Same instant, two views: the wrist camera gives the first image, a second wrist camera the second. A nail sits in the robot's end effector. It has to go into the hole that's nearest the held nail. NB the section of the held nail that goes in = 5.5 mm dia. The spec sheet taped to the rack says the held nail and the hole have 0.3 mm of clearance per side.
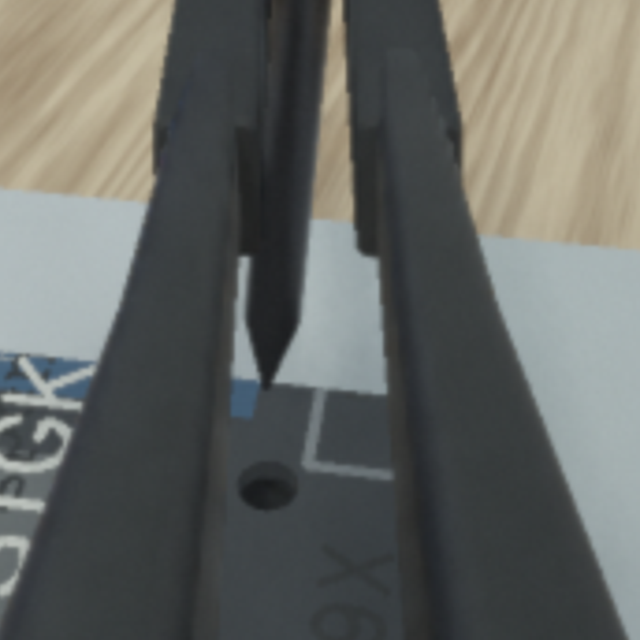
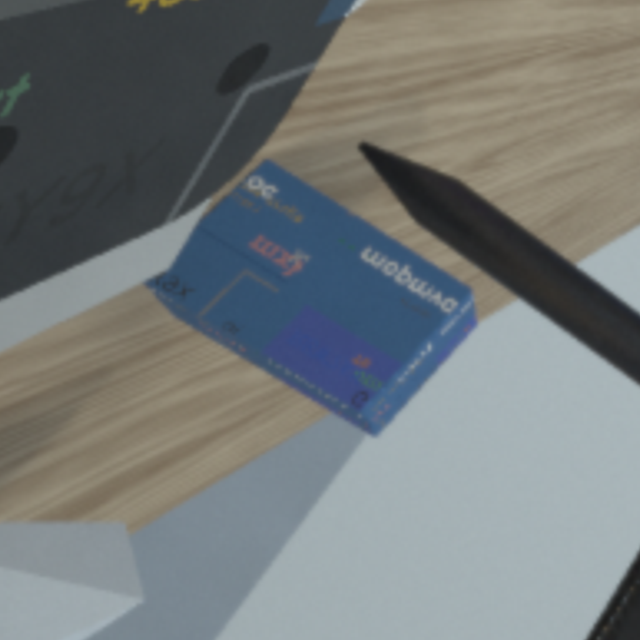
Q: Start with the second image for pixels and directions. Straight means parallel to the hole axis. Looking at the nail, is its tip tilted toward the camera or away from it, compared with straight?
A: toward

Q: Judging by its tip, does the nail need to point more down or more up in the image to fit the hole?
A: down
